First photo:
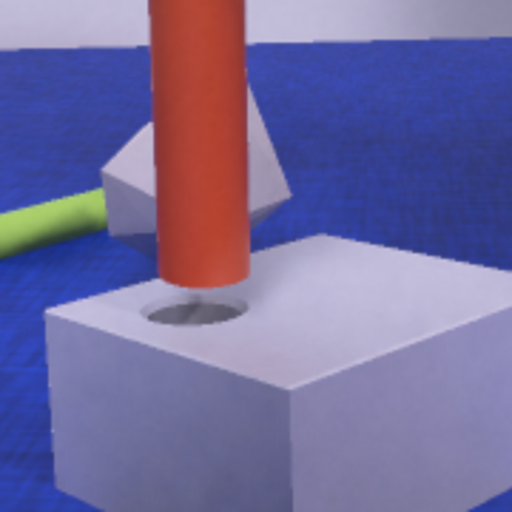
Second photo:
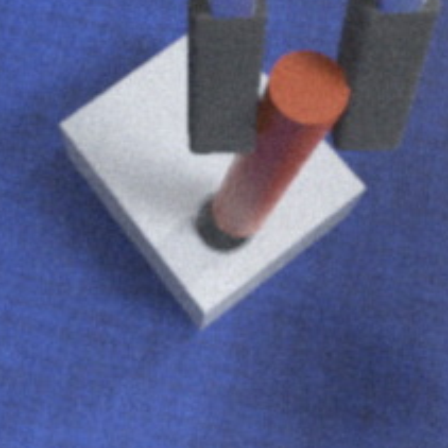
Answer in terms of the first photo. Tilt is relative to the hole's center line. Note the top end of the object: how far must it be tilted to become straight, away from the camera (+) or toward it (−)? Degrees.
4°
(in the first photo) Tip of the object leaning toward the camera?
No
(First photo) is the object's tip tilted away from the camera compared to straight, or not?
yes
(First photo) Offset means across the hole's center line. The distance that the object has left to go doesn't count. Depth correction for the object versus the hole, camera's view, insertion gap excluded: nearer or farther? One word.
farther
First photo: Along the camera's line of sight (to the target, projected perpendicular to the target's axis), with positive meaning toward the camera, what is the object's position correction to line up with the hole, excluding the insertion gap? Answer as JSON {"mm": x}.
{"mm": -2.8}
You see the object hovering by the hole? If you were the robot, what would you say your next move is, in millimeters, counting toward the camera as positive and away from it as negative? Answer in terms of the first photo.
-2.8 mm
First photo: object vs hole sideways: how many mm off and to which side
1.4 mm, right
